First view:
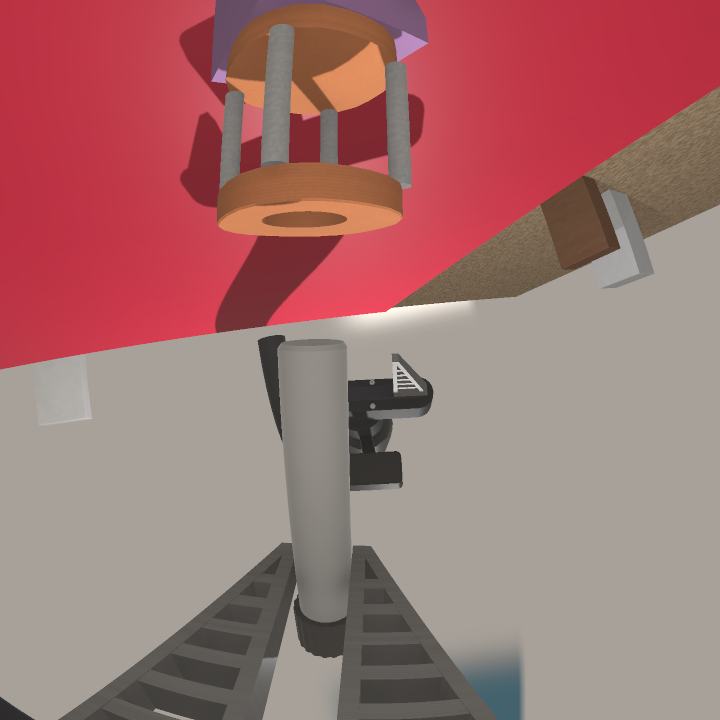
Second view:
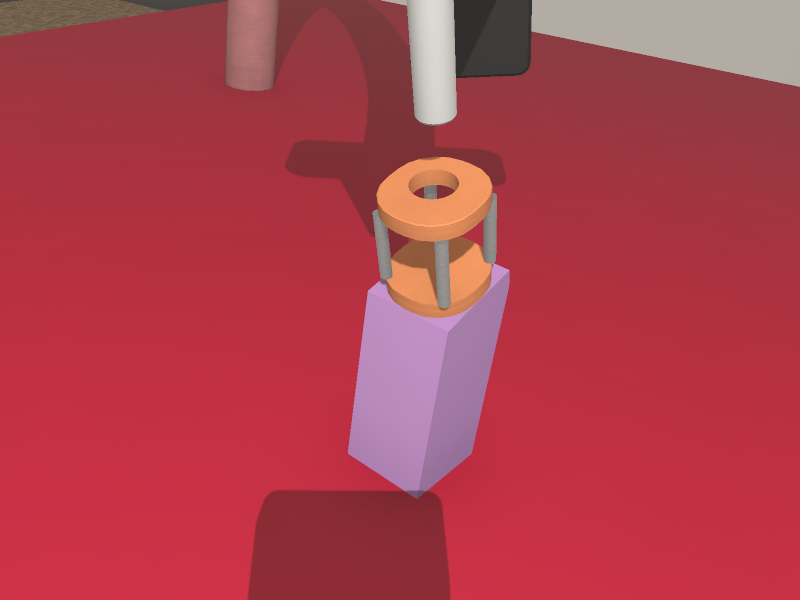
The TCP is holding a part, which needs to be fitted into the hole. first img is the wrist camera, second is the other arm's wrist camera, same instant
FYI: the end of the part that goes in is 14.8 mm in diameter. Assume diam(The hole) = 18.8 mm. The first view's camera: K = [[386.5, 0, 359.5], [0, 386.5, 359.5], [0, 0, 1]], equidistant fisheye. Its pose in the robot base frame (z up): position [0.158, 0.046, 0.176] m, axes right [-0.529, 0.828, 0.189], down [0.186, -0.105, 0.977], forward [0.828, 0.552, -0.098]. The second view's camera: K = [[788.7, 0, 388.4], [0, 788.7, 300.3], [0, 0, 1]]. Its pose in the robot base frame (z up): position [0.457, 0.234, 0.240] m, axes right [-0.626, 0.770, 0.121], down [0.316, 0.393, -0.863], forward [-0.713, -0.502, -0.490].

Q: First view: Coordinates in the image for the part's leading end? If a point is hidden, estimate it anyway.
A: [312, 342]

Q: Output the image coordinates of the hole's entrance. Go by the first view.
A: [304, 220]

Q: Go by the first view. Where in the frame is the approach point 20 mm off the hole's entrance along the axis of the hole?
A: [305, 310]

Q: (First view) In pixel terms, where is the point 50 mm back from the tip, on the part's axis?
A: [321, 543]

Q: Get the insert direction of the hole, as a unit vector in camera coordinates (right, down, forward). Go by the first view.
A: [-0.01, -0.99, -0.17]

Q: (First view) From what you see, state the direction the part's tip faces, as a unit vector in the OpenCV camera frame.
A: [-0.01, -0.99, -0.15]

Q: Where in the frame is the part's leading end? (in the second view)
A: [435, 115]

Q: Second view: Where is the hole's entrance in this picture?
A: [433, 184]

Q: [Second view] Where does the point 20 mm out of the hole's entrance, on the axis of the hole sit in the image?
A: [431, 137]

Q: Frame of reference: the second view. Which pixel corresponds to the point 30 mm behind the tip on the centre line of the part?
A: [431, 33]

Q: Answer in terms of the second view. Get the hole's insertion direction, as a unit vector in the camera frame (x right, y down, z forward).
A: [0.08, 0.72, 0.69]

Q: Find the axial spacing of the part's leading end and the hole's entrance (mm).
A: 26.5 mm

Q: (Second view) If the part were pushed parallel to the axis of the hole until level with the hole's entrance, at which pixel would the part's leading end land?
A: [438, 178]

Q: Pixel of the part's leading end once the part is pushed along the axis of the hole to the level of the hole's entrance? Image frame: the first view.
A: [310, 216]

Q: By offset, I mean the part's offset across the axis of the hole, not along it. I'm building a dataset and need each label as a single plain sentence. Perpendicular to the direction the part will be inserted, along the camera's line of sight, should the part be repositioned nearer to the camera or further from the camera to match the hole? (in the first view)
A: It should be repositioned further from the camera.

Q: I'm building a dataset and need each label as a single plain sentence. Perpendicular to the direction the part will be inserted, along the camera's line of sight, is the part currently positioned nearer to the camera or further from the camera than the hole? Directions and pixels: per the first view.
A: It is positioned nearer to the camera.
